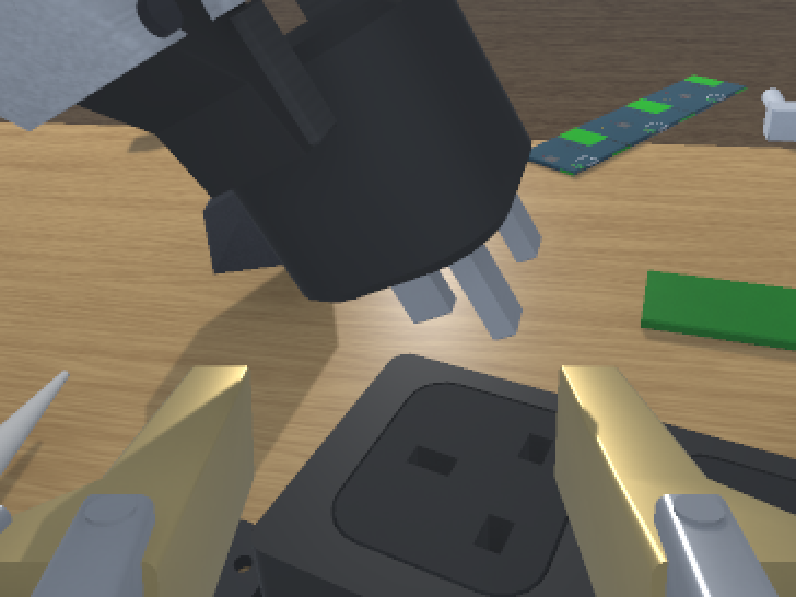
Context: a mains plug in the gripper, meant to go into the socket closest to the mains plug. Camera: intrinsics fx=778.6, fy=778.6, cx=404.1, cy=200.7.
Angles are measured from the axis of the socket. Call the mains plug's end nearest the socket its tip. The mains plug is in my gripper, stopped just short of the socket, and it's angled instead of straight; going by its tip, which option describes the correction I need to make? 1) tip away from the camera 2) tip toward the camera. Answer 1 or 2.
1
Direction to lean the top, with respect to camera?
Toward the camera.
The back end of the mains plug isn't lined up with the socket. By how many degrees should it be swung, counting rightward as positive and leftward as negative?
+27°
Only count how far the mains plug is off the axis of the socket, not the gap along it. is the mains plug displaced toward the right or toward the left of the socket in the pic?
toward the right
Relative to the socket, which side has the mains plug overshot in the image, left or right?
Right
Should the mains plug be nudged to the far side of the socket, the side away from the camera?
No
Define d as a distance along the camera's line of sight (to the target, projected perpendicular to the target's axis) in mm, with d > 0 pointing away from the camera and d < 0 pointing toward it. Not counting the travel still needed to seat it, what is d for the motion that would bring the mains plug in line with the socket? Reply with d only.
-5.3
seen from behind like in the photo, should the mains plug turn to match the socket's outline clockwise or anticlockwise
clockwise
